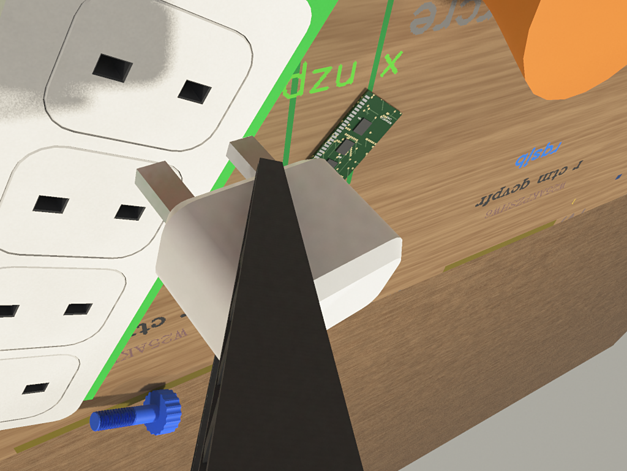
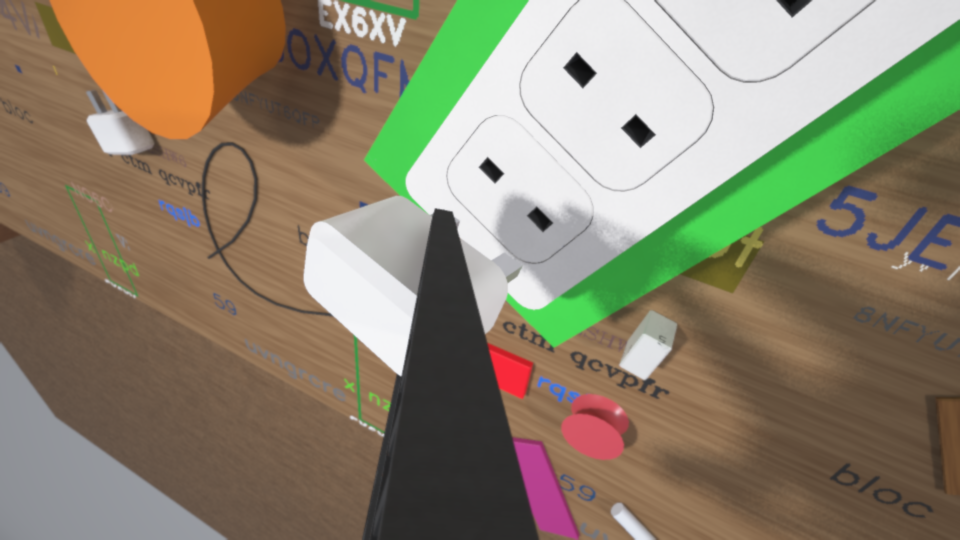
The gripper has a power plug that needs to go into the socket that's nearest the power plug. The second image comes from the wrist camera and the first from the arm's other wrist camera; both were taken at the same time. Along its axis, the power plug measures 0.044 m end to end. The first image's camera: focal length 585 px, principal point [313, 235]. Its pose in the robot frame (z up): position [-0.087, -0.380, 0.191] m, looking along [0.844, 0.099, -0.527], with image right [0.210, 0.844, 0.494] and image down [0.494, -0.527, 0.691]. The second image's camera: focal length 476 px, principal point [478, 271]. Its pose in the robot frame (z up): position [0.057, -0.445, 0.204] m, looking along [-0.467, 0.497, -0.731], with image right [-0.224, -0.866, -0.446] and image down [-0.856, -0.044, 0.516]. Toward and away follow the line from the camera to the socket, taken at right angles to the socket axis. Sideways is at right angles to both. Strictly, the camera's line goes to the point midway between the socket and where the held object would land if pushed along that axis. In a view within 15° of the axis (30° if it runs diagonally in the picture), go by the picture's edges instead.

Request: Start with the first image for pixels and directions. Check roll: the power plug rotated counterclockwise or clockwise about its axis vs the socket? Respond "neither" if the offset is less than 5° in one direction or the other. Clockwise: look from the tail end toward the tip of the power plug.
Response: counterclockwise

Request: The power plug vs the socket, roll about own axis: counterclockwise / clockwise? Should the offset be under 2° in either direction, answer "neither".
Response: counterclockwise

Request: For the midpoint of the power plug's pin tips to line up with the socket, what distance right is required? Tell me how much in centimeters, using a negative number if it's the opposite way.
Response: 0.15

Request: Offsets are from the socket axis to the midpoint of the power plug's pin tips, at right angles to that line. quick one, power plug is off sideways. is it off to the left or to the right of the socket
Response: to the left

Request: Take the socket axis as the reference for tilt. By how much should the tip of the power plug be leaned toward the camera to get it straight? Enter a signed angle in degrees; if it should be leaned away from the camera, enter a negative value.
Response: -9.8°

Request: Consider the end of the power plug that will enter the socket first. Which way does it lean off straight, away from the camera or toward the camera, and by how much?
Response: Toward the camera, 9.8°

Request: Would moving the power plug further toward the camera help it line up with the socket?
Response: No

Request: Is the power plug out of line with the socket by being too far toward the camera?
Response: Yes
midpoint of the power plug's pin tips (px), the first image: [195, 156]
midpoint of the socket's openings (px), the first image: [156, 81]
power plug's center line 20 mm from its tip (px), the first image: [251, 222]
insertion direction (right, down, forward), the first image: [-0.49, -0.69, 0.53]
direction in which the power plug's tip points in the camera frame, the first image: [-0.62, -0.69, 0.36]
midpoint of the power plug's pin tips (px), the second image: [480, 241]
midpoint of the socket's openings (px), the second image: [515, 195]
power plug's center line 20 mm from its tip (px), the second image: [433, 266]
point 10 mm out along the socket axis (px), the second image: [502, 208]
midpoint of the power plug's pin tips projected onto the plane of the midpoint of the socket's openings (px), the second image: [520, 198]
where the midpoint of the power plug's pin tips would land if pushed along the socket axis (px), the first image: [148, 80]

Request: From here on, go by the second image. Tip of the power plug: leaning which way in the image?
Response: Right

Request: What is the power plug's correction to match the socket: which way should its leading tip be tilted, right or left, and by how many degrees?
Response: Left, 12.0 degrees
